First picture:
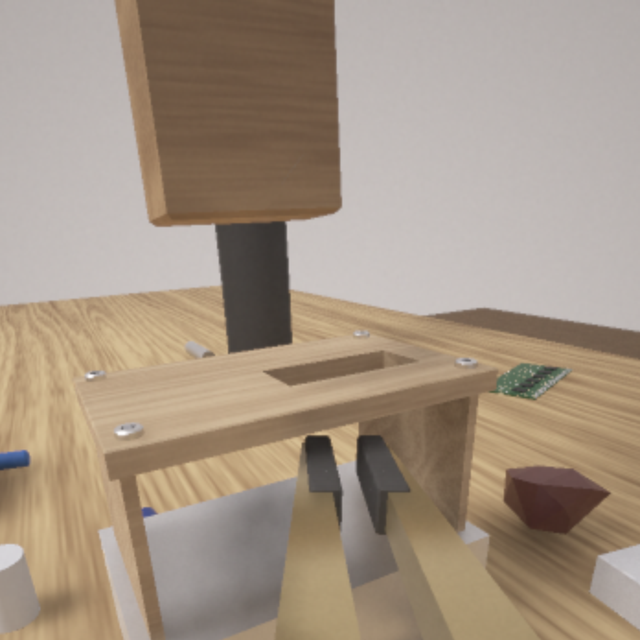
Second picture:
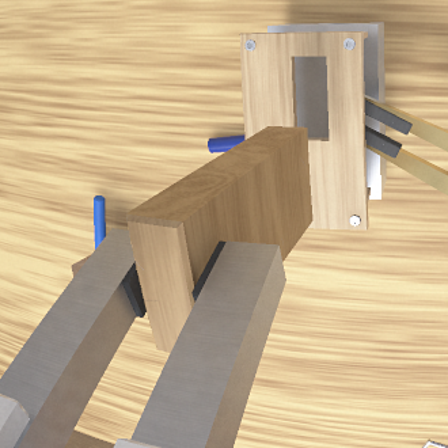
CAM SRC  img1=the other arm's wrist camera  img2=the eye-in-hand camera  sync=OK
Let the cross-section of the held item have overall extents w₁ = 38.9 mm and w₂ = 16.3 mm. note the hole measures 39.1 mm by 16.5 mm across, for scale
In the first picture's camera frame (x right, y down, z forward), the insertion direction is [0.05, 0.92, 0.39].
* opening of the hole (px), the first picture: (341, 366)
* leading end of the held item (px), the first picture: (246, 220)
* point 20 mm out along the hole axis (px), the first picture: (341, 287)
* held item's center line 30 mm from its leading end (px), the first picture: (230, 56)
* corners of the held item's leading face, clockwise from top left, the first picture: (156, 227), (172, 220), (334, 213), (305, 220)
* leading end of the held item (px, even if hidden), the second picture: (291, 173)
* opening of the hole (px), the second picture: (310, 99)
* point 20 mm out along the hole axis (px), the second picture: (299, 107)
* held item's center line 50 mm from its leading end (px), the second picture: (241, 221)
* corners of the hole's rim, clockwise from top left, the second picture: (291, 56), (326, 56), (329, 140), (294, 140)
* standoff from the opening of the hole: 36.2 mm
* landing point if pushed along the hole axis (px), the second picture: (311, 149)
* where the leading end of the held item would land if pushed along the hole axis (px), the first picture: (258, 381)

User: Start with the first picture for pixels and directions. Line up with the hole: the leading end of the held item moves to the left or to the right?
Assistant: right

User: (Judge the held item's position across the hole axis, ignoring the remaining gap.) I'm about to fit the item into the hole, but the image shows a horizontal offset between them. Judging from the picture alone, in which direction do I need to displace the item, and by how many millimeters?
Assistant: Right, 21.4 mm.

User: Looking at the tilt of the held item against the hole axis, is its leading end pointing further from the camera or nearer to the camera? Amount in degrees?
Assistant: nearer, 3°

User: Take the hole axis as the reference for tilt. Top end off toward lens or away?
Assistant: away

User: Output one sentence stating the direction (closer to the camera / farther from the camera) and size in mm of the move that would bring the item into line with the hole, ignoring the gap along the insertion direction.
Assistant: Move it 10.7 mm farther from the camera.

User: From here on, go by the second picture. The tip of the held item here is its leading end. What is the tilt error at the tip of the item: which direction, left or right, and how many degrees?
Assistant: Right, 4°

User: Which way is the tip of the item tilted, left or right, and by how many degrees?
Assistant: Right, 4 degrees
